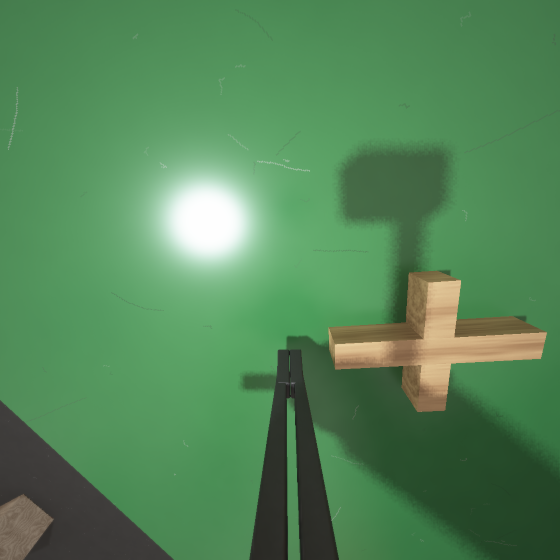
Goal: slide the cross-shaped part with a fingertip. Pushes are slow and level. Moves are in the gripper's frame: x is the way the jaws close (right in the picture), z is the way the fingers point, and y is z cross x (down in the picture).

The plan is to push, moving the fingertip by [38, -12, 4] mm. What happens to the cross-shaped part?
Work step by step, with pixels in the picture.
The push goes from [289, 356] to [359, 334].
In the picture, it goes mostly right.
The center of mass is at [427, 341]. Projected to the push's height, it's at [430, 344].
The push's line passes above the center of mass.
Pushing right, above the center of mass, turns it clockwise.
Answer: It slides, and turns clockwise by about 5° (seen from above).
